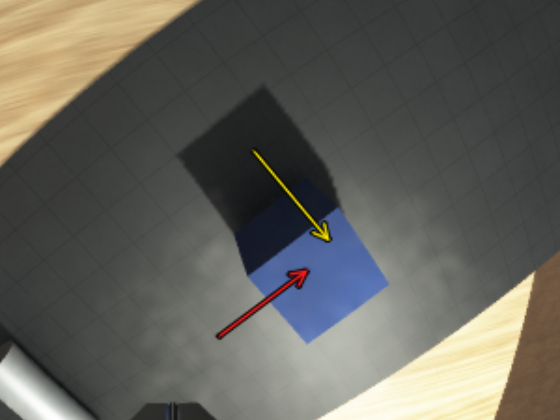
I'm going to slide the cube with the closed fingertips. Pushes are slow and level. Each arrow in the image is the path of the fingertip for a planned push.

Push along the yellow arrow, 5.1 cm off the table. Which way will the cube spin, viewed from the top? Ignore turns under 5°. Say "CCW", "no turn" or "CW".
CW

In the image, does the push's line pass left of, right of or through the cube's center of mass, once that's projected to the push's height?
Right of it

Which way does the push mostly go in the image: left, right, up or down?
down
